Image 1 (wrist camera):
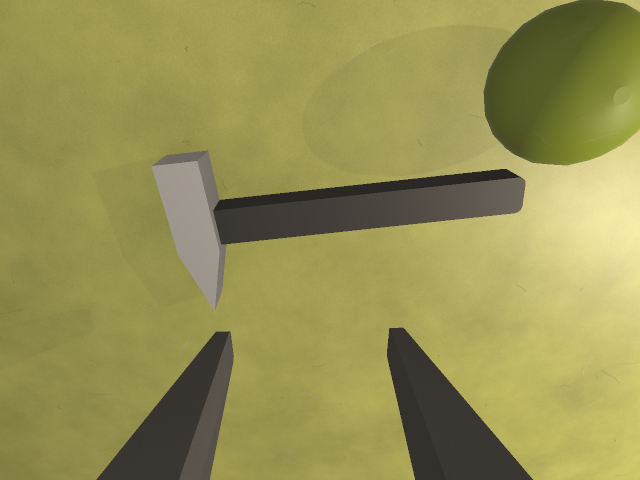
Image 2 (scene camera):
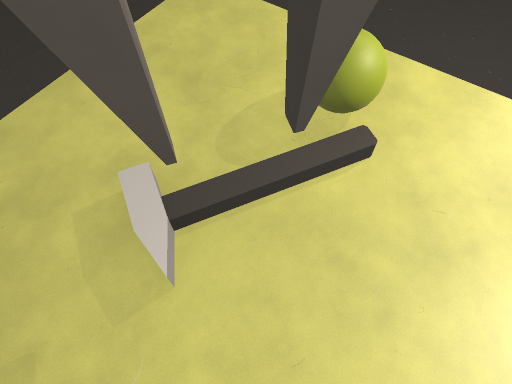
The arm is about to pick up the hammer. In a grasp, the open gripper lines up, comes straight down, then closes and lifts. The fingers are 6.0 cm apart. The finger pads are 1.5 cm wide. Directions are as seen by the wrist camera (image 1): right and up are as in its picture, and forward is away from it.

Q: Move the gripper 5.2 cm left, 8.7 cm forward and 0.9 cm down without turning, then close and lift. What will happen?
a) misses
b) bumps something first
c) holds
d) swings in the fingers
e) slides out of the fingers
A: a

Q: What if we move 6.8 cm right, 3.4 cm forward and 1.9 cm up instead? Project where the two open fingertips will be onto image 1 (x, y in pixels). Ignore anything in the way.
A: [392, 284] and [517, 282]
